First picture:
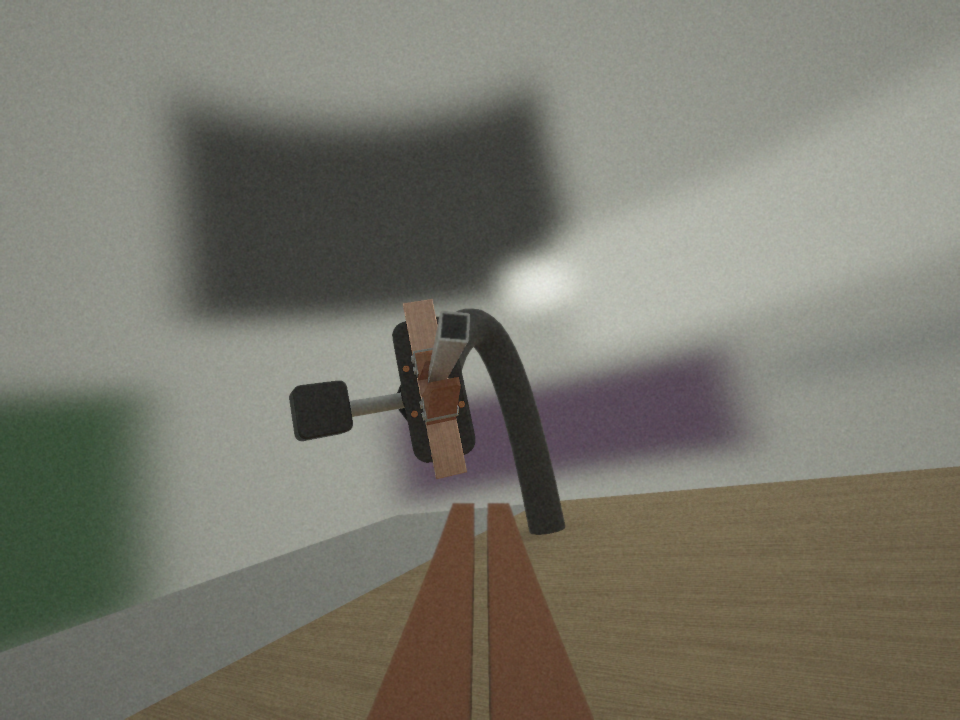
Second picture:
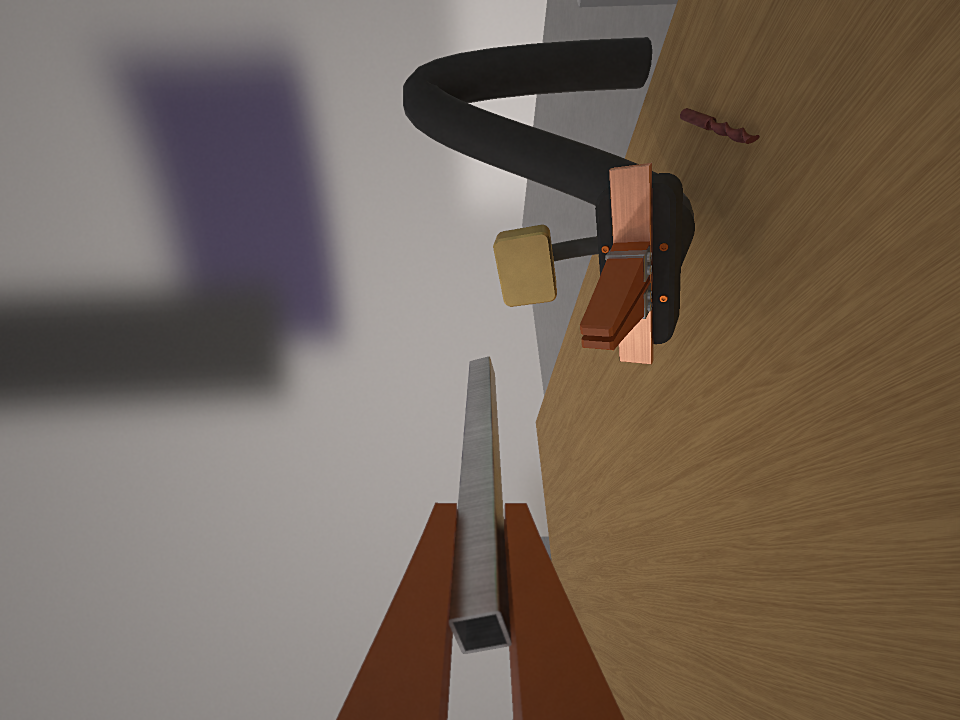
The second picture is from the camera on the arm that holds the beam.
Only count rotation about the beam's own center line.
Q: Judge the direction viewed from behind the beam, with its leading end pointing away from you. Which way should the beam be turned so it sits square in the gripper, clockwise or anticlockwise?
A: Clockwise
